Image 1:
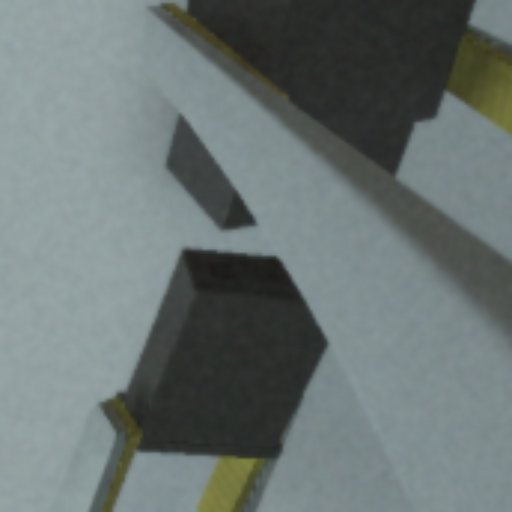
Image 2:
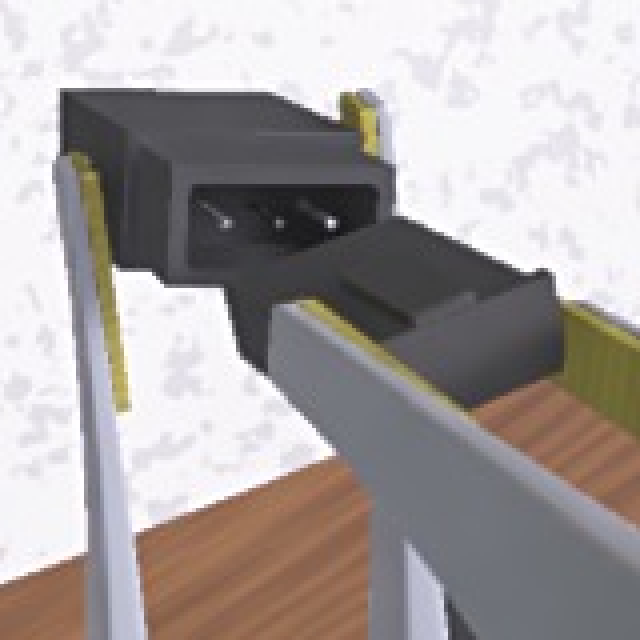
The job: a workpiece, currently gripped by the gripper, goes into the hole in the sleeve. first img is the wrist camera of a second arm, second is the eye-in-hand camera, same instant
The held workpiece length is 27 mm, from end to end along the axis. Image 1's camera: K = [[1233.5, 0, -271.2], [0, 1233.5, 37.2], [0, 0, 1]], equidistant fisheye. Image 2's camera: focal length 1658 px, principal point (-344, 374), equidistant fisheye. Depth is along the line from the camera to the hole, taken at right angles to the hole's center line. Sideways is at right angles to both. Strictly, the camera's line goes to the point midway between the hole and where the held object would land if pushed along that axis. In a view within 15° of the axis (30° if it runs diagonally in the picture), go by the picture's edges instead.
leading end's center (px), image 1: (266, 275)
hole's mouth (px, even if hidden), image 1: (278, 183)
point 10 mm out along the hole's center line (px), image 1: (255, 250)
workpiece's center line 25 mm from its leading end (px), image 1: (201, 420)
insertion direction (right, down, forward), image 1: [0.05, -0.87, -0.48]
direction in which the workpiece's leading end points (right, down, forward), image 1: [0.10, -0.87, -0.48]
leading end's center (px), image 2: (322, 285)
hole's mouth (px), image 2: (284, 226)
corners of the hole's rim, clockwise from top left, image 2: (189, 183), (380, 184), (373, 268), (184, 269)
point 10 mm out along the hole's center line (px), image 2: (319, 249)
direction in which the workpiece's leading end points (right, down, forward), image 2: [-0.05, -0.29, 0.95]
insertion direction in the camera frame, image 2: [0.00, -0.31, 0.95]
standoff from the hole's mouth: 11.1 mm
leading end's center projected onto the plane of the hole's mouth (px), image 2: (283, 258)
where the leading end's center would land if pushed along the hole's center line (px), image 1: (293, 200)

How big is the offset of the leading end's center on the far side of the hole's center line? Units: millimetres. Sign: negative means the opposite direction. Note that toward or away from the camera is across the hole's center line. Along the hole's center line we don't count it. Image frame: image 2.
1.9

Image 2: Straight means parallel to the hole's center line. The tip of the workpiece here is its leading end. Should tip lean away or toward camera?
away

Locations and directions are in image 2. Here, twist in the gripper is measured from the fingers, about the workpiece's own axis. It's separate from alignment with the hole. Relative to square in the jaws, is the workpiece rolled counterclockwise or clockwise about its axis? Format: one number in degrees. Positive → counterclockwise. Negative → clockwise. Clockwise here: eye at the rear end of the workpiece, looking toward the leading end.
18.8

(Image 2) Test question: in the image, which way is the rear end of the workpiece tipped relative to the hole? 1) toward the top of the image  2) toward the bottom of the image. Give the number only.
1

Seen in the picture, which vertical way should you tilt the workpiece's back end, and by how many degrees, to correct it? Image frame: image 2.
Down, 2.1°

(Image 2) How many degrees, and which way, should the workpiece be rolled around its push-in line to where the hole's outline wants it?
18.8° clockwise.

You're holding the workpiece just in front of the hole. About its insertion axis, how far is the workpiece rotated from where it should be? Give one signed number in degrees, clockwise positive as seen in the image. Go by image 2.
-18.8°
